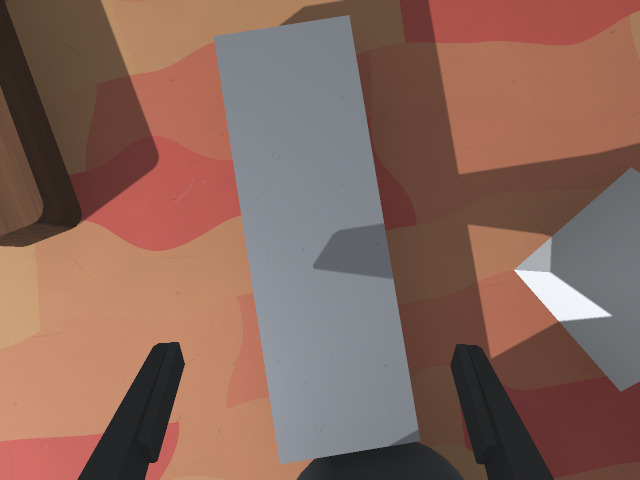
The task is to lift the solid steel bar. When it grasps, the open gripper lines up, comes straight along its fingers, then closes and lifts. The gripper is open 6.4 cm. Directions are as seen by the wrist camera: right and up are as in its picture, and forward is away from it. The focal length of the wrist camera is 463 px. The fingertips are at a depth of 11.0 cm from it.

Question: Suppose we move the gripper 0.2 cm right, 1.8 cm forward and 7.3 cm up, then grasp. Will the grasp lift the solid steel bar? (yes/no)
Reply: no

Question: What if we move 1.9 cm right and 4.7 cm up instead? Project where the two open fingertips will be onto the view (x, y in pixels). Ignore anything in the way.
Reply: (261, 154) and (531, 156)

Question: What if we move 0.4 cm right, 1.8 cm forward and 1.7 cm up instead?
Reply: (214, 275) and (446, 277)

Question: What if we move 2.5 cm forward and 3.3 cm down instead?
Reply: (208, 445) and (428, 446)

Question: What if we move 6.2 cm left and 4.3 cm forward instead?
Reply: (34, 320) and (228, 321)

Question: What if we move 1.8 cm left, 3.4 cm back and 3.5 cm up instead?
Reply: (9, 188) and (403, 190)

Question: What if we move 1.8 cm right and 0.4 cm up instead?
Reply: (259, 335) and (529, 337)

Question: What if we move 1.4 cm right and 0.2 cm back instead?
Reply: (241, 354) and (515, 355)

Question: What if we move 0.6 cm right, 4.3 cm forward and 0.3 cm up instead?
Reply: (240, 311) and (434, 312)
